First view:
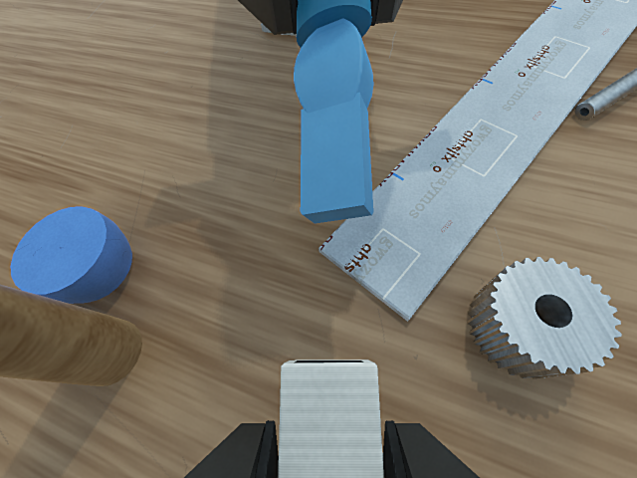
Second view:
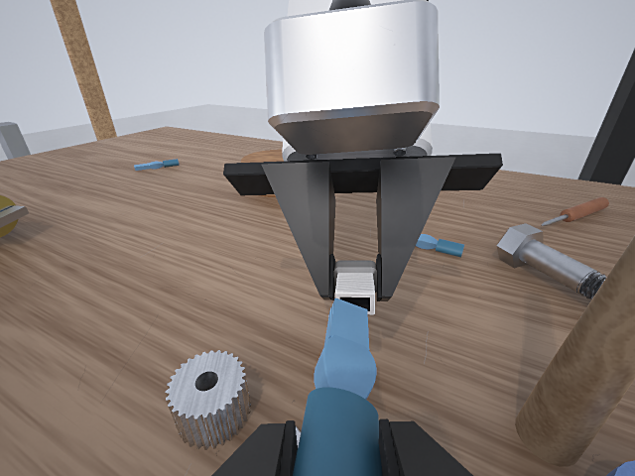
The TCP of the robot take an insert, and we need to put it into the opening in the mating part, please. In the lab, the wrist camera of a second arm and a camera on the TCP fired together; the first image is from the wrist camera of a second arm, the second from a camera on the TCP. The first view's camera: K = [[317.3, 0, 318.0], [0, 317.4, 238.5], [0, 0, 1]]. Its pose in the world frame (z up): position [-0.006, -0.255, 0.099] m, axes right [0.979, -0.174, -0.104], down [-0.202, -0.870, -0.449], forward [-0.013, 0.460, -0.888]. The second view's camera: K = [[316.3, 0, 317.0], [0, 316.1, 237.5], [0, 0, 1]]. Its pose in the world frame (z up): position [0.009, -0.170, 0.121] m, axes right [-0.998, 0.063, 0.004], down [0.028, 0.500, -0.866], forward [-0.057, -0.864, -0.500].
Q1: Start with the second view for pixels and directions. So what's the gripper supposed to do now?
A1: Swing the insert's rear end 2° further from the camera, pivoting on its leading end. Roll it 22° anticlockwise, as seen from its rear end. Move the insert 1.9 mm to the right and 10.5 mm further from the camera. Then push it straight in.
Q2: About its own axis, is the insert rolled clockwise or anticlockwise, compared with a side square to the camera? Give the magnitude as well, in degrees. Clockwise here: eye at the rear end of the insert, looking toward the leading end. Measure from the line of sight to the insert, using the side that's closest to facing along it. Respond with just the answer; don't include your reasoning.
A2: 18° clockwise
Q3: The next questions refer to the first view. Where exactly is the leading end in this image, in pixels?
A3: (337, 215)
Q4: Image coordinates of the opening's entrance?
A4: (328, 361)
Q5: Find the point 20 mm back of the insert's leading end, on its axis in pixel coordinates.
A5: (334, 92)
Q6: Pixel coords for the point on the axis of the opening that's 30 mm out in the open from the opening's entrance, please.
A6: (326, 182)
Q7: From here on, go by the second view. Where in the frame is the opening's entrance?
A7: (355, 304)
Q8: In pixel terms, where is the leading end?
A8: (348, 309)
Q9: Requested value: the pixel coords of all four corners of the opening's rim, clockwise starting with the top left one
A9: (339, 297), (370, 297), (370, 311), (340, 310)
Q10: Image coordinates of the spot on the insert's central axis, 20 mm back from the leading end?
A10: (345, 360)
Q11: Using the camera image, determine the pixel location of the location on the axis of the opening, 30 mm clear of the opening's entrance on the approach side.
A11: (353, 370)
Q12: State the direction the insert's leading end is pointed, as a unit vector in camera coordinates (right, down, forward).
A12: [0.12, -0.32, 0.94]
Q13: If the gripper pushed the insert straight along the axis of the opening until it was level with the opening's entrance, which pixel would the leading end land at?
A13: (350, 276)
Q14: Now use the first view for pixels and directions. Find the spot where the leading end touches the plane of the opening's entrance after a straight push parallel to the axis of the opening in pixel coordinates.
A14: (341, 366)
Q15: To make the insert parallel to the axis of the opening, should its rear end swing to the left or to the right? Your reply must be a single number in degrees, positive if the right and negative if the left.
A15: 0
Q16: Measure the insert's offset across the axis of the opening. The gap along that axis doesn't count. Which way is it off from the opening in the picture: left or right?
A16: Right
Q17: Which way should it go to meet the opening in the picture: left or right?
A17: Left
